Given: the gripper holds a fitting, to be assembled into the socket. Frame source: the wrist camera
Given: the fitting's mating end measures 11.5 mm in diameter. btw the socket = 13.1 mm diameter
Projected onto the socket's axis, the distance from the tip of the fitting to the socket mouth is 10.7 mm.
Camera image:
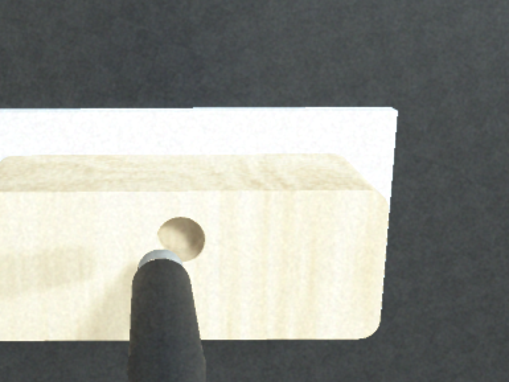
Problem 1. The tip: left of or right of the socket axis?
Left
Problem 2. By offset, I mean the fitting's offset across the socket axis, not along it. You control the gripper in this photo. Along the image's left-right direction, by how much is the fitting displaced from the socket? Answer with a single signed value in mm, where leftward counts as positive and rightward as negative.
+5.1 mm
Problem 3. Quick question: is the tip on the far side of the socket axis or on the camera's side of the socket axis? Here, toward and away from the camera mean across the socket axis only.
Far side
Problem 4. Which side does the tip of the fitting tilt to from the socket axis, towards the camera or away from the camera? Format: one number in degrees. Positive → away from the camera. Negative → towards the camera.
2
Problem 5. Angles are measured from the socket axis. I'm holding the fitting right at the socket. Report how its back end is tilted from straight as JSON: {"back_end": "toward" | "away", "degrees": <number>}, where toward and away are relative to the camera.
{"back_end": "toward", "degrees": 2}
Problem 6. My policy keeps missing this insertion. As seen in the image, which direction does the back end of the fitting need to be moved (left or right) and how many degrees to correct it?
Left, 3 degrees
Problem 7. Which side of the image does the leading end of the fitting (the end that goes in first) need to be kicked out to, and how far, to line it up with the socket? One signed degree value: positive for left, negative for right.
-3°
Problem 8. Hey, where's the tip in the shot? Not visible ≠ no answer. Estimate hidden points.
[160, 269]
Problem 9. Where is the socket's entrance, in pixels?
[180, 240]
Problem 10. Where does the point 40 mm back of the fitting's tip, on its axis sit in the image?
[167, 372]
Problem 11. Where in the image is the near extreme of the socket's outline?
[180, 217]
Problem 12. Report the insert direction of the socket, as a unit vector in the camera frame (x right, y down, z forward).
[0.00, -0.21, 0.98]
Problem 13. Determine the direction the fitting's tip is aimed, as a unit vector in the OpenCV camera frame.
[-0.05, -0.18, 0.98]
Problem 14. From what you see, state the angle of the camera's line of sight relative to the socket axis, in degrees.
26°
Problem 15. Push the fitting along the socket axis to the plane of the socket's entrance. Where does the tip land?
[161, 249]
